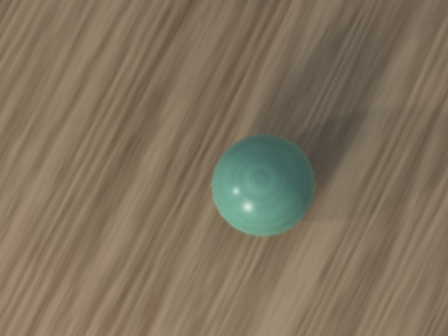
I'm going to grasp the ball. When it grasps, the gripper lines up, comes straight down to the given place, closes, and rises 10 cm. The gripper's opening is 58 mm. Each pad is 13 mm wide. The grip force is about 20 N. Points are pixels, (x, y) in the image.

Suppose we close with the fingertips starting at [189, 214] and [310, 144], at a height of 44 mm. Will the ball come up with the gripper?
No.
